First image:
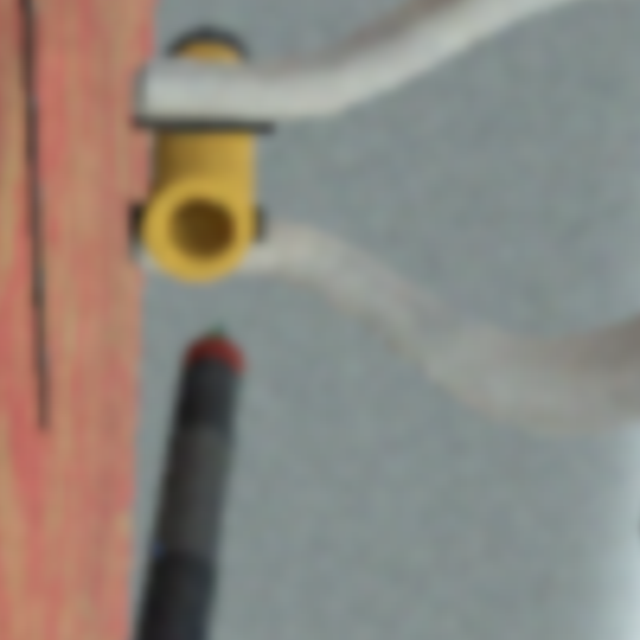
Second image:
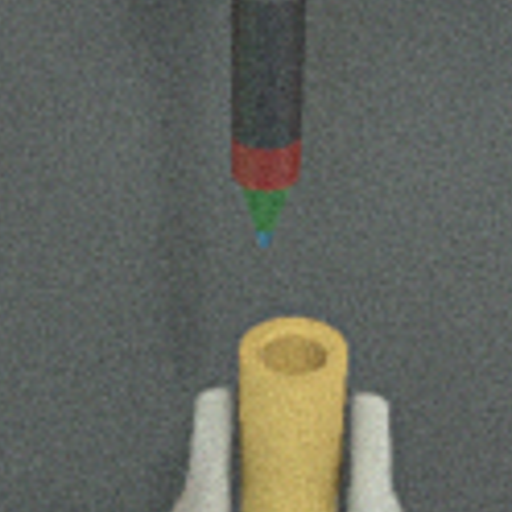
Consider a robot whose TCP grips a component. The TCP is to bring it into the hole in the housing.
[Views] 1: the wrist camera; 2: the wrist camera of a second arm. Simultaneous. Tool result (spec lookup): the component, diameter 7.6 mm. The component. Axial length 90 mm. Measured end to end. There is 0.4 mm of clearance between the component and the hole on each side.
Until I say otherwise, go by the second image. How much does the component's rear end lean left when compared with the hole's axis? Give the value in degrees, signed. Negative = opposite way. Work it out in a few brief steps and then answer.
Leading end at (264, 246)
20 mm back along its center line: (267, 80)
If it were straight, that would be at (265, 85)
The difference has a component of 1.7 px right
At about 9.51 px/mm, that's 1.7 / 9.51 = 0.2 mm
Its rear end leans asin(0.2 / 20) = 1° that way, so its leading end points left
So: -1
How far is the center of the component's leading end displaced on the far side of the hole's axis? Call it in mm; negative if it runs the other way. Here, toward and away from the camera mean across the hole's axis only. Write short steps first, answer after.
The second image: leading end at (264, 246), hole at (293, 350)
The first image: leading end at (218, 327), hole at (198, 231)
Let g be the gap along the axis, d the offset away from the second image's camera, and s the offset to the right in the second image
s ≈ -3.8 mm
In the second image it looks 11.9 mm out along the axis: 0.78 g + 0.62 d + 0.01 s = 11.9
In the first image it looks 3.1 mm across the axis (right is positive): -1.0 d - 0.01 s = 3.1
Solving: g = 17.7 mm, d = -3.1 mm
So: -3.1
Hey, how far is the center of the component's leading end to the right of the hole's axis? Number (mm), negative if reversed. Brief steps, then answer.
Leading end at (264, 246), hole at (293, 350)
Gap along the axis ≈ 17.7 mm
Pushed straight in, it lands at (263, 364)
Its miss has a component of 29.6 px left
Scale that way ≈ 7.88 px/mm
Offset = 29.6 / 7.88 = 3.8 mm
So: -3.8
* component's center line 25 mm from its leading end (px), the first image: (202, 434)
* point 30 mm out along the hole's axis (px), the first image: (192, 349)
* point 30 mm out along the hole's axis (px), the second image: (299, 137)
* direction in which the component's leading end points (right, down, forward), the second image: [-0.01, 0.75, 0.66]
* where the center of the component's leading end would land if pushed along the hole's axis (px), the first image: (220, 260)
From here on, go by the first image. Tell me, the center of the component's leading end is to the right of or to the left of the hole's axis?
right
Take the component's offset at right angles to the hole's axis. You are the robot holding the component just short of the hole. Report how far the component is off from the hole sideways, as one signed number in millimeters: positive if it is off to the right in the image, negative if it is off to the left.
+3.0 mm
